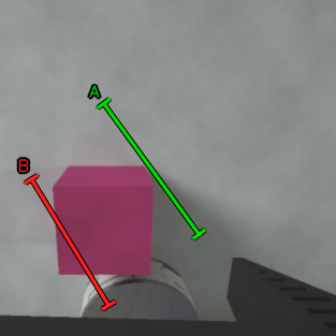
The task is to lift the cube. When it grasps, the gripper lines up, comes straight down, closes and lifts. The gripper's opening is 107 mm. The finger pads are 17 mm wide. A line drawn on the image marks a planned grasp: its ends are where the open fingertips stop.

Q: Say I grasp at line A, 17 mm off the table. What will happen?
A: It slips out as the fingers close.
